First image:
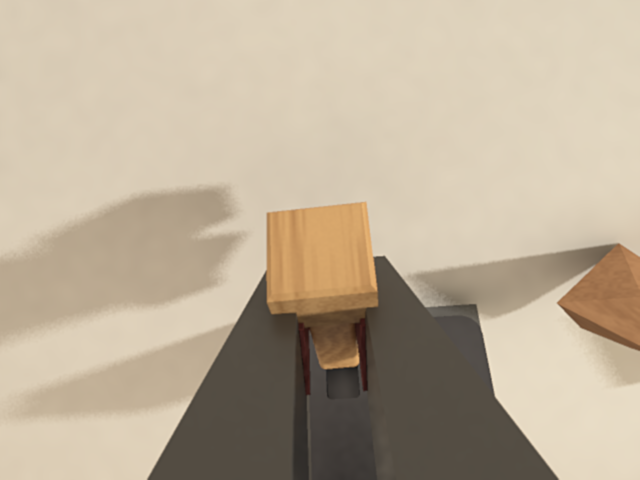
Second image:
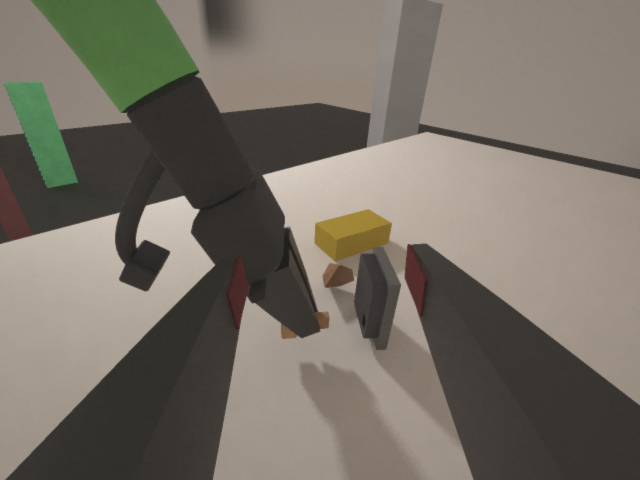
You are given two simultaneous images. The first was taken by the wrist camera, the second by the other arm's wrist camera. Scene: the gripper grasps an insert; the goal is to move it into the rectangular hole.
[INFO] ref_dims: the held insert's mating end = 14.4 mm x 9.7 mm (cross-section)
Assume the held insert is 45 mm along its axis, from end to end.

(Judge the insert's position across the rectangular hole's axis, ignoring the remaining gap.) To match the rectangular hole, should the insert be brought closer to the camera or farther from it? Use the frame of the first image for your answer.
Farther
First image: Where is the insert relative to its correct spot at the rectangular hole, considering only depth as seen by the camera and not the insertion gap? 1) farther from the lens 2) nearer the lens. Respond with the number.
2
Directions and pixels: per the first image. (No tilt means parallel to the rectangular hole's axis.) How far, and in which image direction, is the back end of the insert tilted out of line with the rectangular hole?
2.3° to the left
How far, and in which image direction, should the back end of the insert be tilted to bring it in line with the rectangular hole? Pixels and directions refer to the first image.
2.3° to the right
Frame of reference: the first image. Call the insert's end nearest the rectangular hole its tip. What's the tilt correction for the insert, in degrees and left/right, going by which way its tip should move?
2.3° left
